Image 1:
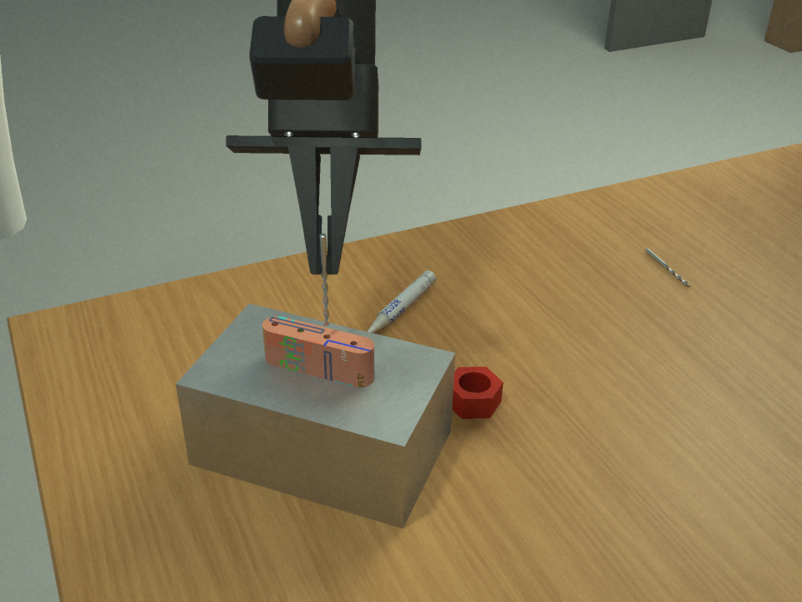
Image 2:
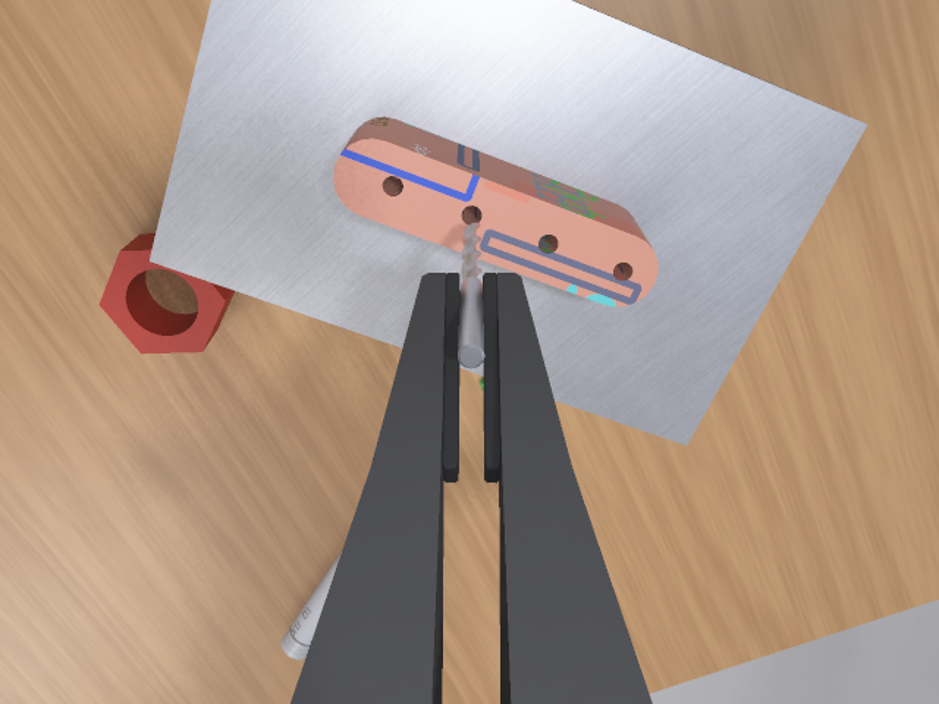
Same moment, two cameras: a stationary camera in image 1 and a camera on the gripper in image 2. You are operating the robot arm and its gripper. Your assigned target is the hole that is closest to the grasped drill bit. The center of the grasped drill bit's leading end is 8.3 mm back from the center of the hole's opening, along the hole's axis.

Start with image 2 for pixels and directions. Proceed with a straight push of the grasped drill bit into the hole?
Yes. It's lined up and straight, so slide it straight in.
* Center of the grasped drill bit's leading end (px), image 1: [326, 324]
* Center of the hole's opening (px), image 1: [327, 336]
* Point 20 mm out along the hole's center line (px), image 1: [325, 307]
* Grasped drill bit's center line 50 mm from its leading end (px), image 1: [323, 247]
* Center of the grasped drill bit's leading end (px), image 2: [472, 227]
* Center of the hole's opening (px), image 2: [471, 215]
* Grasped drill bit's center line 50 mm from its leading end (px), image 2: [471, 333]
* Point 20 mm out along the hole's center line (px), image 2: [471, 247]
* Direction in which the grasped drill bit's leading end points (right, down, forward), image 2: [0.00, -0.41, 0.91]
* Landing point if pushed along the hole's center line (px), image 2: [472, 215]
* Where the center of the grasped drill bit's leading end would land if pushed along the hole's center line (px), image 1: [326, 336]
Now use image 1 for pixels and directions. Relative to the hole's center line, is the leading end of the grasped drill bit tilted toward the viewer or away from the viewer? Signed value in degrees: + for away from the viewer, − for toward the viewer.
0
